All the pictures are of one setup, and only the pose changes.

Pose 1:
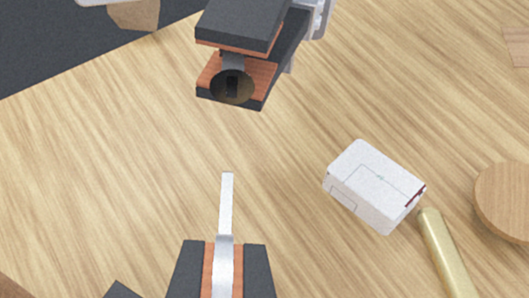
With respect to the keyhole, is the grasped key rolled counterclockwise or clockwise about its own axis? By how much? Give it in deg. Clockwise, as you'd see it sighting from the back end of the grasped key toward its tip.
0°
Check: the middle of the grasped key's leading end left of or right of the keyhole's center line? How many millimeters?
0.0 mm
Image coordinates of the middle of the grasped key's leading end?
x=227, y=173
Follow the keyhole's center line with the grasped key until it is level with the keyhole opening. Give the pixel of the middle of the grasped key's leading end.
x=231, y=87

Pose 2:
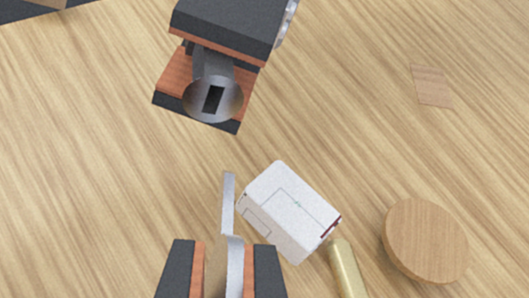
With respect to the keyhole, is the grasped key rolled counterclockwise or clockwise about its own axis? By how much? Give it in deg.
Counterclockwise, 2°
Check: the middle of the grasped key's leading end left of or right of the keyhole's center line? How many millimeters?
Right, 2.1 mm
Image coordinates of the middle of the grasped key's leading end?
x=226, y=173
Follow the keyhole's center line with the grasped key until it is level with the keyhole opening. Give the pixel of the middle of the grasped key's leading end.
x=226, y=172

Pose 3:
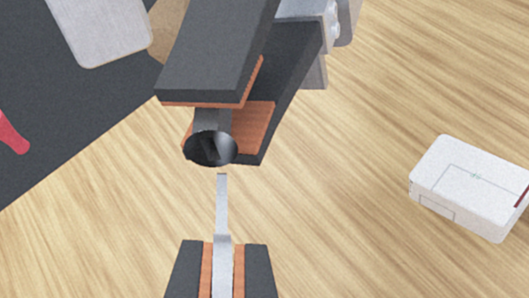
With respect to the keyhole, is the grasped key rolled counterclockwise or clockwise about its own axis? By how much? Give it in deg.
Clockwise, 16°
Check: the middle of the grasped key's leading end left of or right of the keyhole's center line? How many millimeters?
Right, 3.0 mm
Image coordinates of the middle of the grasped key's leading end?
x=221, y=175
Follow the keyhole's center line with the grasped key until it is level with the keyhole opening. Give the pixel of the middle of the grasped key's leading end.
x=222, y=168

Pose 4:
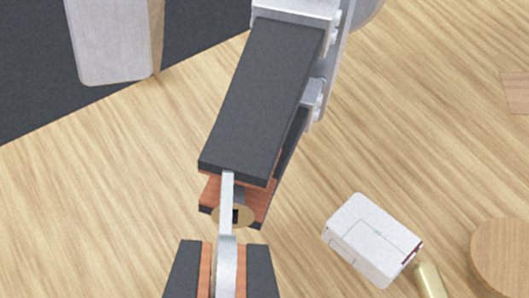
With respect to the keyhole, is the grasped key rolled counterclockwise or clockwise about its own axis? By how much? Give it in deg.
Clockwise, 4°
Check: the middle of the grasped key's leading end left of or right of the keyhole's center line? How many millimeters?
Left, 2.1 mm
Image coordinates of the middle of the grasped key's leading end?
x=227, y=173
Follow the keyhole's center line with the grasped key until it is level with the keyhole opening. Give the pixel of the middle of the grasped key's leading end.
x=228, y=143

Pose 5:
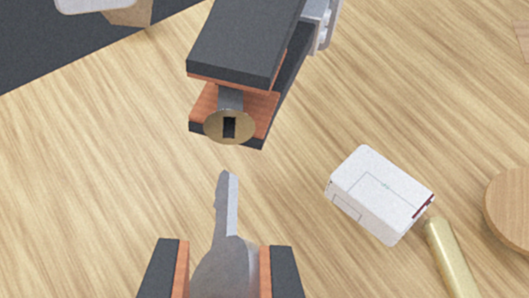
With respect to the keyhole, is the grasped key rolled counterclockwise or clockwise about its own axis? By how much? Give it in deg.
Clockwise, 31°
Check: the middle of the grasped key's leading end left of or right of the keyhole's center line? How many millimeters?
Left, 0.3 mm
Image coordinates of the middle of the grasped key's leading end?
x=226, y=173
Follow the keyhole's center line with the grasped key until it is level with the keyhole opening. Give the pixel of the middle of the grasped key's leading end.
x=227, y=138

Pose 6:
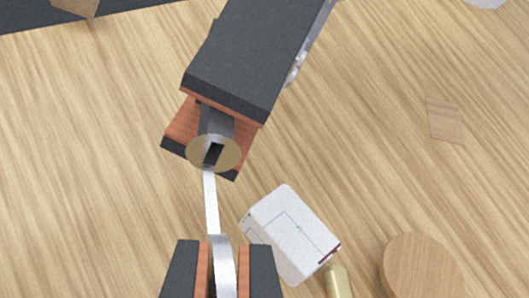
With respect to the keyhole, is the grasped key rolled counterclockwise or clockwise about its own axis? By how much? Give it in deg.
Counterclockwise, 12°
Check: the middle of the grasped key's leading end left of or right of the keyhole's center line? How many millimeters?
Left, 1.4 mm
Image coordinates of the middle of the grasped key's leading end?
x=206, y=170
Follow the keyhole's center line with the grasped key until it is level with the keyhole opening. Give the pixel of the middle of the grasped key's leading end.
x=206, y=169

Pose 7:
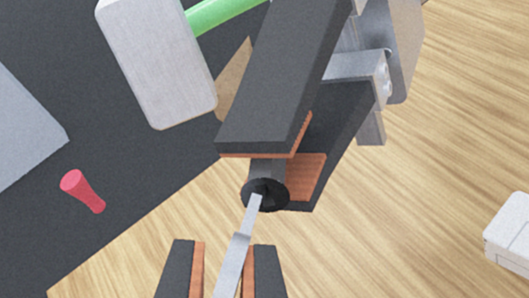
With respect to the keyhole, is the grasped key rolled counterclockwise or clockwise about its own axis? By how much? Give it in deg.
Clockwise, 29°
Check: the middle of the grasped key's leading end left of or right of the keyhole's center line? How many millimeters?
Left, 2.1 mm
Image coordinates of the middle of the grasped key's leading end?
x=256, y=198
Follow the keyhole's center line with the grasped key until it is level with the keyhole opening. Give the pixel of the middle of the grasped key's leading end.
x=258, y=181

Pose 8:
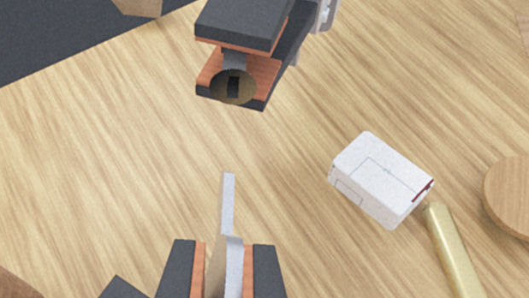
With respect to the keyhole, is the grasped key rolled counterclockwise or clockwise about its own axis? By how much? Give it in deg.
Clockwise, 12°
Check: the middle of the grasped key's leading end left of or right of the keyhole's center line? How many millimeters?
Left, 0.1 mm
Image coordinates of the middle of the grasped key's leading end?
x=226, y=173
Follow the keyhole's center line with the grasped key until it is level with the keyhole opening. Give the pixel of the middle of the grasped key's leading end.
x=231, y=96
